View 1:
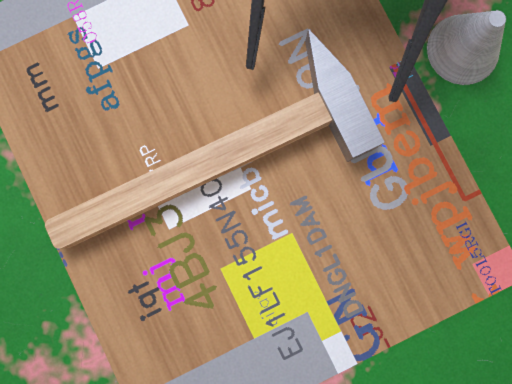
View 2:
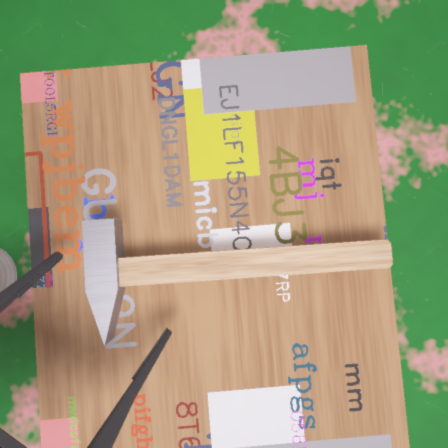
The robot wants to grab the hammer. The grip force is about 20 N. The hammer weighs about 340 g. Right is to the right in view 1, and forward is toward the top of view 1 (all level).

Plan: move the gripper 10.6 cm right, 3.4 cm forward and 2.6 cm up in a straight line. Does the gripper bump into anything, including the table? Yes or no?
Yes
